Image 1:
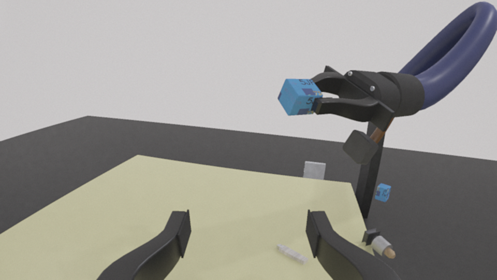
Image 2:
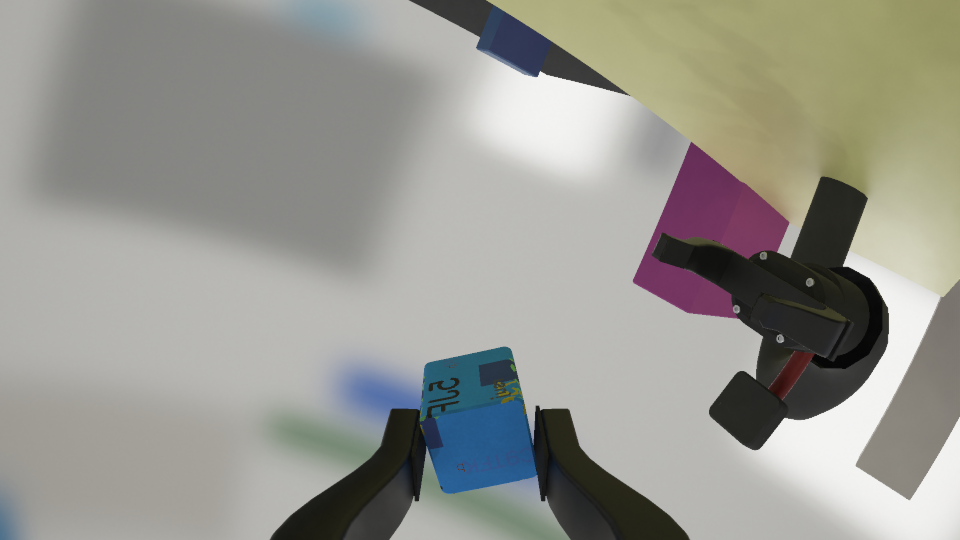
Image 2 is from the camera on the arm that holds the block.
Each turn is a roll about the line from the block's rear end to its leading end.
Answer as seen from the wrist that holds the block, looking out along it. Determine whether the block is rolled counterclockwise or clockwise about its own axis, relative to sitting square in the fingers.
Counterclockwise
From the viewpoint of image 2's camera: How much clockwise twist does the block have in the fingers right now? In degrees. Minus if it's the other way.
-12
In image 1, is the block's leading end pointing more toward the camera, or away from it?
Toward
